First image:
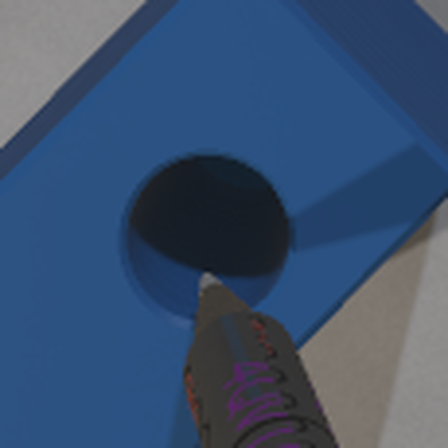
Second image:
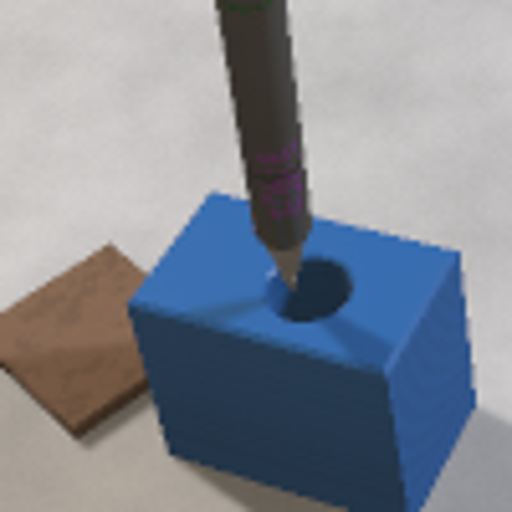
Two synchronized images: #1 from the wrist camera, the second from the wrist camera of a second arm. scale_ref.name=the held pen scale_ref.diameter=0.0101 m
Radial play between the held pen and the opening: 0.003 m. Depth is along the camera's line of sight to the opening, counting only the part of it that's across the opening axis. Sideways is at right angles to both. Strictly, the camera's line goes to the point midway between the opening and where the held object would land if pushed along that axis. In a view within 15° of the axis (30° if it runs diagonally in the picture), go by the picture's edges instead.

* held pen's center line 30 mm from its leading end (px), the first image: (255,410)
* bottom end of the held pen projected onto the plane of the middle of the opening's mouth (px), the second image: (292,293)
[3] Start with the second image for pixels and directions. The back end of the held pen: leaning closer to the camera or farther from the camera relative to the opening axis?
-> closer
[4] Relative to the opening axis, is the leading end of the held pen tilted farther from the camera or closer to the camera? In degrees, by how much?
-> farther, 15 degrees
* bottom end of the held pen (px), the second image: (291,287)
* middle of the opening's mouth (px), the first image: (207,240)
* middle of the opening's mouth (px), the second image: (308,287)
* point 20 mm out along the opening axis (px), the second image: (293,207)
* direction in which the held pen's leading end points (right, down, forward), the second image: [0.02, 0.58, 0.81]
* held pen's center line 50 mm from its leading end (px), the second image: (269,130)
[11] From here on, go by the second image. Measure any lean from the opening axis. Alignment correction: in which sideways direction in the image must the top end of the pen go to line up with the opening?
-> Left
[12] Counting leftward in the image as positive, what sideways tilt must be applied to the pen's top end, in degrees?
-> 2°
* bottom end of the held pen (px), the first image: (206,277)
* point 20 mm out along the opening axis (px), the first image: (177,318)
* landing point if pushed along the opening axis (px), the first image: (208,272)
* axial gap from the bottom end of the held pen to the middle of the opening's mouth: 0.001 m
